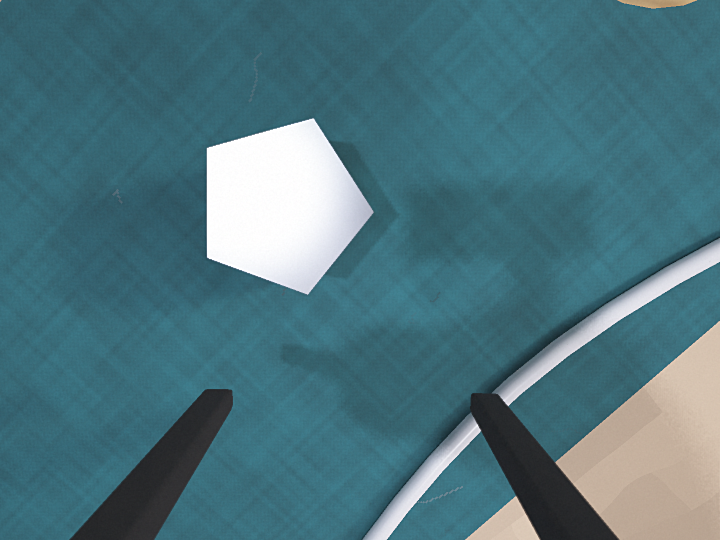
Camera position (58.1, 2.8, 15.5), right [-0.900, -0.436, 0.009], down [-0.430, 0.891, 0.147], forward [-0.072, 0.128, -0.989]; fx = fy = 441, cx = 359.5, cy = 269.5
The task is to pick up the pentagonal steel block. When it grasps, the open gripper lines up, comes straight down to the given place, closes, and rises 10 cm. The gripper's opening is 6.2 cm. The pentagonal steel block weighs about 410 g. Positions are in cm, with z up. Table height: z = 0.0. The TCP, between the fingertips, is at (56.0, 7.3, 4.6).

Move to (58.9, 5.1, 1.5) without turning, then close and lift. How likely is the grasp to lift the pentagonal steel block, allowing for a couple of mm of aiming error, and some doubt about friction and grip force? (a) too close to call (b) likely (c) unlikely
a

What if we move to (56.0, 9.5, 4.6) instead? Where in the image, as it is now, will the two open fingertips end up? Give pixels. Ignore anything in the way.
(200, 467) and (432, 470)

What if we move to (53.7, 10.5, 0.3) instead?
(287, 445) and (454, 447)

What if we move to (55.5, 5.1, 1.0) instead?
(300, 300) and (484, 303)

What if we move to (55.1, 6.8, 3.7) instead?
(278, 378) and (498, 382)

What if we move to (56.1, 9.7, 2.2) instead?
(219, 427) and (413, 430)

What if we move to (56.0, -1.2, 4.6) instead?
(378, 86) and (639, 92)

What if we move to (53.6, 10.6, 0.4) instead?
(287, 450) and (455, 453)
